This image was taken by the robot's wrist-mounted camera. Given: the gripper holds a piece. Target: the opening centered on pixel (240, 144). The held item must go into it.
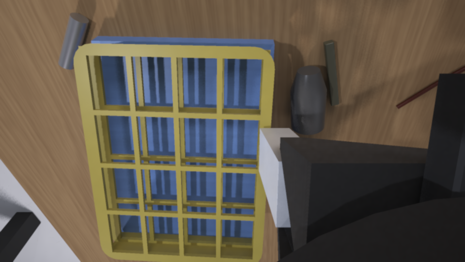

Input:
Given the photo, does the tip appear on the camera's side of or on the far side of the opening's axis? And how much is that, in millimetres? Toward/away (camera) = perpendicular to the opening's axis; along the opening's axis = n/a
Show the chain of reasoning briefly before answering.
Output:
Tip at (273, 149), opening at (240, 144)
Gap along the axis ≈ 6.2 mm
Pushed straight in, it lands at (272, 146)
Its miss has a component of 6.3 px away from the camera
Scale that way ≈ 1.19 px/mm
Offset = 6.3 / 1.19 = 5.3 mm
Final answer: far side, 5.3 mm
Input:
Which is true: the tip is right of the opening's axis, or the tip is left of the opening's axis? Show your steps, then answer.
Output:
Tip at (273, 149), opening at (240, 144)
Gap along the axis ≈ 6.2 mm
Pushed straight in, it lands at (272, 146)
Its miss has a component of 32.2 px right
Scale that way ≈ 1.28 px/mm
Offset = 32.2 / 1.28 = 25.2 mm
Final answer: right
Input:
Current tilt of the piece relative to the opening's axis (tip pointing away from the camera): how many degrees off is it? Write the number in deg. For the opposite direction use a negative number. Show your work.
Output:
If it were straight, the piece would be seen about 22° from end-on
It's seen about 18° from end-on
Its rear end leans 22 - 18 = 4° towards the camera, so its tip points away from the camera
Final answer: +4
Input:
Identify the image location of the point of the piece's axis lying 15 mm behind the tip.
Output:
(277, 155)
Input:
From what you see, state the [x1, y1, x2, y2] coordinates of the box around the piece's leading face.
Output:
[258, 128, 289, 170]
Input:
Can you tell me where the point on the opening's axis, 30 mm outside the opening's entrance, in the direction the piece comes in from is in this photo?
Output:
(239, 160)
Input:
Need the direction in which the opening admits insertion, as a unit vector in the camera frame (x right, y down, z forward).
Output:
[0.05, -0.29, 0.95]
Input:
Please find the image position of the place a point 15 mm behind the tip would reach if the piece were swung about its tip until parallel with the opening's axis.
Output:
(276, 157)
